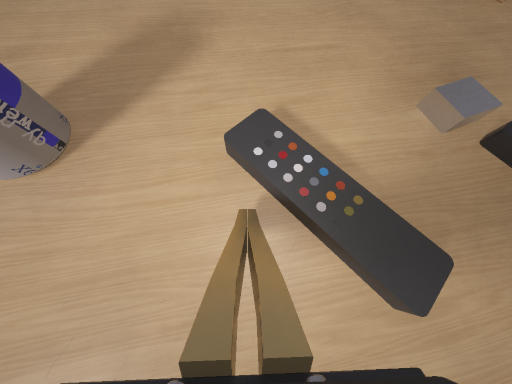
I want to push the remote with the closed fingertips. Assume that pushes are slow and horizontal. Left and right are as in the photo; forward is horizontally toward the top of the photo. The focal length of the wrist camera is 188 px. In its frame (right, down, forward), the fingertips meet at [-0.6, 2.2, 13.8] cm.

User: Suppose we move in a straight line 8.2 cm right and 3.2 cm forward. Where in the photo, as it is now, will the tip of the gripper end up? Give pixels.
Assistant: [348, 183]

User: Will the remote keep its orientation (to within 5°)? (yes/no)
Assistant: no
